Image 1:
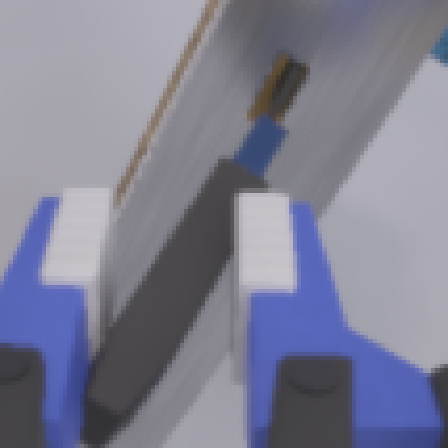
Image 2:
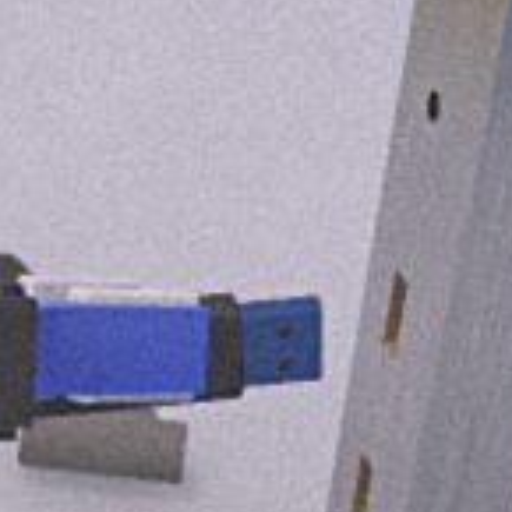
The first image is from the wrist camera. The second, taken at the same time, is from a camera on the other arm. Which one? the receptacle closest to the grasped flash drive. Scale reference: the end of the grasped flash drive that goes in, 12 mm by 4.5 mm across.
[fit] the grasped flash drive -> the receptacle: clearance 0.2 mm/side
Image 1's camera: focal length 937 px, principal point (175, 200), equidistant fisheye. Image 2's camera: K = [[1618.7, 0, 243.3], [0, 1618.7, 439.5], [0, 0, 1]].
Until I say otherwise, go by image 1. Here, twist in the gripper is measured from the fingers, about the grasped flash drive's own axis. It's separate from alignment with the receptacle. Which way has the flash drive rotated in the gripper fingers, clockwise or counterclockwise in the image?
Clockwise

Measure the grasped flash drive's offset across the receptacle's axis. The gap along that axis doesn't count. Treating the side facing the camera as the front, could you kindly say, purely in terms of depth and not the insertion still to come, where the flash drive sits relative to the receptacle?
Behind it

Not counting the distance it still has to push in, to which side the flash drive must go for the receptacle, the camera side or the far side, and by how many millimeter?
To the camera side, 3 mm.

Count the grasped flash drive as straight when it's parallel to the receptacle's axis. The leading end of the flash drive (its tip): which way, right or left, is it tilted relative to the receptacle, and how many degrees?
Right, 9.8°

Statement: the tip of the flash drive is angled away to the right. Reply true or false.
true

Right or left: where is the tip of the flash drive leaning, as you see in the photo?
right

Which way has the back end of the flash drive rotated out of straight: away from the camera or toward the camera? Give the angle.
Away from the camera, 6.6°

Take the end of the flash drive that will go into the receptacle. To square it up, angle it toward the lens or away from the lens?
Away from the lens
